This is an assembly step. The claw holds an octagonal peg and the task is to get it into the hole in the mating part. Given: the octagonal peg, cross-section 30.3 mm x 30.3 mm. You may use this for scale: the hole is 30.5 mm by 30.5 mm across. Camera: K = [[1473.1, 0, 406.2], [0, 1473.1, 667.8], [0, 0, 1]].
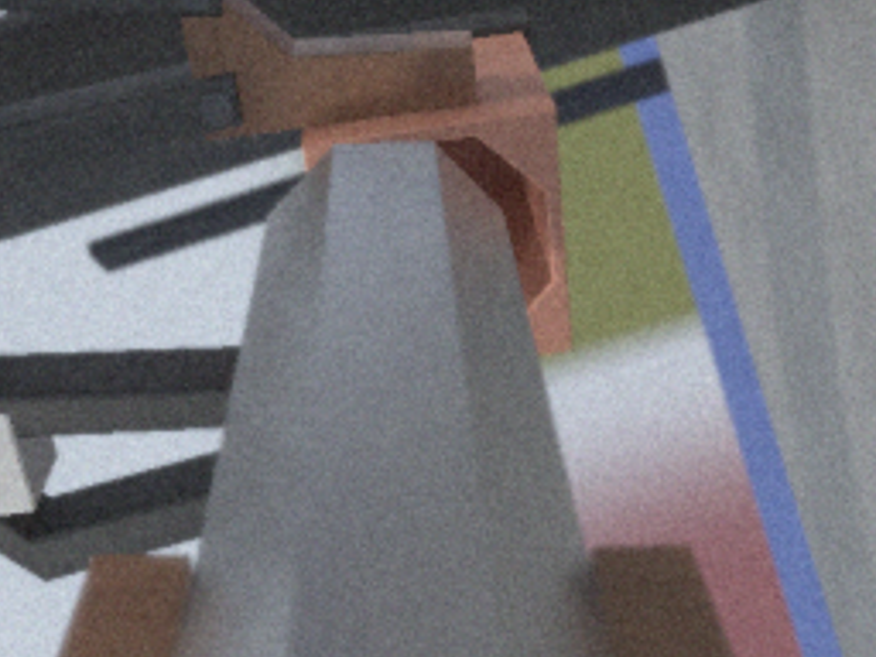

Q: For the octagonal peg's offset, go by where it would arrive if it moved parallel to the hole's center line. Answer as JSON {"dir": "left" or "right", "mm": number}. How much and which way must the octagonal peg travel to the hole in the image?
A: {"dir": "right", "mm": 8}
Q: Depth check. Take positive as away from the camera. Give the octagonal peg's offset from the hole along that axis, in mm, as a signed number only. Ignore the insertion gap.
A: -5
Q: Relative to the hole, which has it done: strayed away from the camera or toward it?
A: toward
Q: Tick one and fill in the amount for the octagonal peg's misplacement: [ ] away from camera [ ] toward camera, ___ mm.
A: Toward camera, 5 mm
